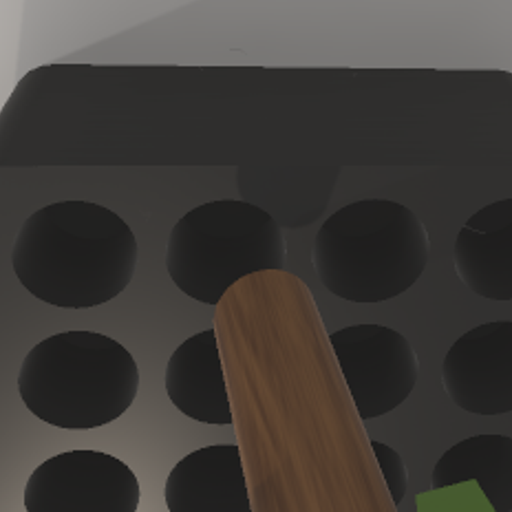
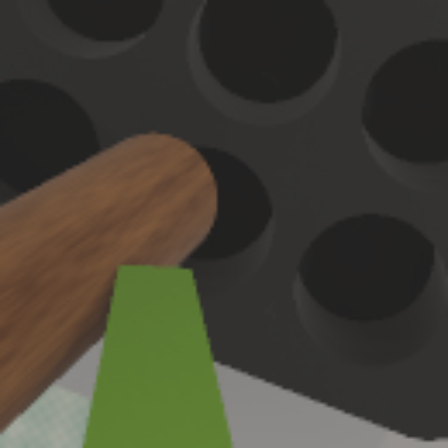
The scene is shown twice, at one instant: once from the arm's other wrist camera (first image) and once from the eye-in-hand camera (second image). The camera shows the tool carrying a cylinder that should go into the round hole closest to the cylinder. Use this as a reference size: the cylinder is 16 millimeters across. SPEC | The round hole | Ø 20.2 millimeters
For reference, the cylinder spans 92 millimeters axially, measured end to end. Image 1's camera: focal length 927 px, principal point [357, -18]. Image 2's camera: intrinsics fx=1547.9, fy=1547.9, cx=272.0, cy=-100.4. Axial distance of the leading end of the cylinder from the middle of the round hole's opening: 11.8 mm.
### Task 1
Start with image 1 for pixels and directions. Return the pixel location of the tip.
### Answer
[264, 315]
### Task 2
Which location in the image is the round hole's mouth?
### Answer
[226, 253]
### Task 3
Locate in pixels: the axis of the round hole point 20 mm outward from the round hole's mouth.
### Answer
[223, 330]
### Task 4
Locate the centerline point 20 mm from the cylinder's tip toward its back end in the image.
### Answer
[289, 399]
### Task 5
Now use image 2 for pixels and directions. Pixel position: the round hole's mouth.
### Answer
[197, 222]
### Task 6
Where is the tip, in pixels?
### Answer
[154, 198]
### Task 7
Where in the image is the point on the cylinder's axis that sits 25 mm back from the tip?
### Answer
[96, 240]
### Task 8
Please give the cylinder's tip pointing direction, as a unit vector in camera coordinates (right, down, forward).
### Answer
[0.17, 0.01, 0.98]
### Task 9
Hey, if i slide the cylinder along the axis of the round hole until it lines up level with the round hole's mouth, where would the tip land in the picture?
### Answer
[162, 180]
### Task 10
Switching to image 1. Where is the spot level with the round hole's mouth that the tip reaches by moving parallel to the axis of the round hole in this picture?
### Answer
[263, 271]
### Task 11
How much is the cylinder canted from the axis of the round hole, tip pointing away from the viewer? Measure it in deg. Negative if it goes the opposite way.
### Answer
2
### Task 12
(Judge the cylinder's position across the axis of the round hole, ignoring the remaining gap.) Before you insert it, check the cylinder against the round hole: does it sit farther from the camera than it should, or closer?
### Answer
Farther
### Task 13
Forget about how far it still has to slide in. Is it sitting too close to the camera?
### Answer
No
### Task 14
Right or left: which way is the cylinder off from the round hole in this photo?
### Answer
It's off to the right.
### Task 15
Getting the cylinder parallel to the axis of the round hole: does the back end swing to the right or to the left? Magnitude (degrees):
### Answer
9° left
